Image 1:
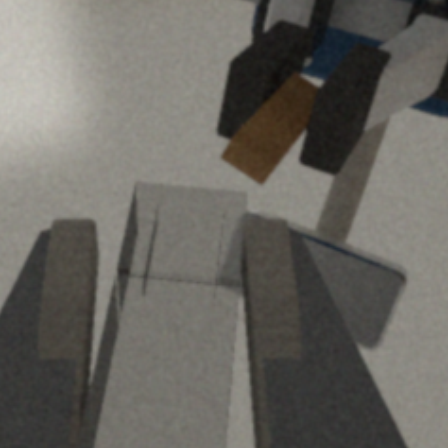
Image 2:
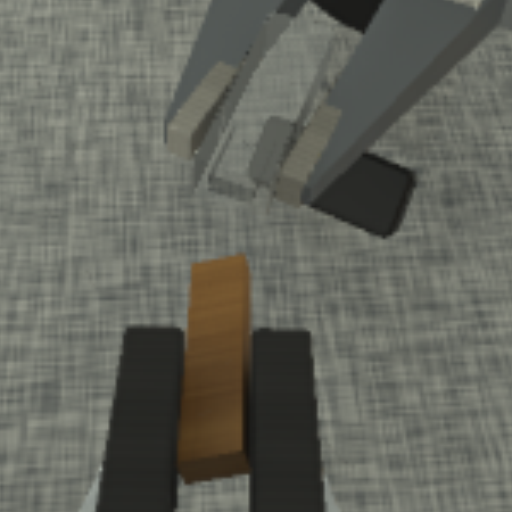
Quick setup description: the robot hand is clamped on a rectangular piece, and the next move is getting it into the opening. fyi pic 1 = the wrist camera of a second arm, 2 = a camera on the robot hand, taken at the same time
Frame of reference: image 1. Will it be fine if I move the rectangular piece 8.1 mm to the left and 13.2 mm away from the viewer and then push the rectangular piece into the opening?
No. That move goes the wrong way. Tilt the rectangular piece's tail end 18° to the left and 15° toward the viewer, pivoting on its leading end. Twist it 20° clockwise, as seen from its tail end. Move the rectangular piece 8.1 mm to the left and 13.2 mm toward the viewer. Then push it straight in.
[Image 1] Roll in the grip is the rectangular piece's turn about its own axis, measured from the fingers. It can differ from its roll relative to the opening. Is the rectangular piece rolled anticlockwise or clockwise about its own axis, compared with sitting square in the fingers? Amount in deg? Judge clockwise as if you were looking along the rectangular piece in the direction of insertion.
Anticlockwise, 16°
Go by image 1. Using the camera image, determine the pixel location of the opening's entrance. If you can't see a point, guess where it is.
(190, 213)
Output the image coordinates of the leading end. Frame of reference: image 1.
(246, 162)
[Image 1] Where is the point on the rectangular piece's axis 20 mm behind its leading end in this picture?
(280, 122)
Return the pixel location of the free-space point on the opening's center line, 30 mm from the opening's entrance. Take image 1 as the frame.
(209, 89)
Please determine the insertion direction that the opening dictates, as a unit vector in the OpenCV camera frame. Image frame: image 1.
[-0.13, 0.73, -0.67]
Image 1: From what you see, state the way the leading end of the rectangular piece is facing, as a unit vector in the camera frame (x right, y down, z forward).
[-0.42, 0.46, -0.78]
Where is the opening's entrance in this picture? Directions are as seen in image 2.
(230, 189)
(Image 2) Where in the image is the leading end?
(221, 268)
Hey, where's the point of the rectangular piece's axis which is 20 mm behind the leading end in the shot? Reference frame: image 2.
(217, 358)
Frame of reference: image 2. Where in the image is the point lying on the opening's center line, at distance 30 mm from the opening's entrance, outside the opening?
(173, 312)
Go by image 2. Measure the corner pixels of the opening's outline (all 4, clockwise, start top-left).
(208, 174), (253, 188), (252, 204), (207, 189)
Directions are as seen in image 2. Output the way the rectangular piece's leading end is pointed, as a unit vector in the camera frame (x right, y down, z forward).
[0.00, -0.43, 0.90]
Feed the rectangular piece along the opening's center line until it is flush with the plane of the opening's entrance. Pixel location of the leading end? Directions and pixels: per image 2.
(269, 157)
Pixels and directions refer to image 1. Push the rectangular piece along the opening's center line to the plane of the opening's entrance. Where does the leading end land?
(235, 275)
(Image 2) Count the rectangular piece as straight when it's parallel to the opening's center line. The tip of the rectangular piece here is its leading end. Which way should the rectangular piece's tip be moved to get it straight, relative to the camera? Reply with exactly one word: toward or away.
toward
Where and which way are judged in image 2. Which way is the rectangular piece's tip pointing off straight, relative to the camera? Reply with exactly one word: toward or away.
away
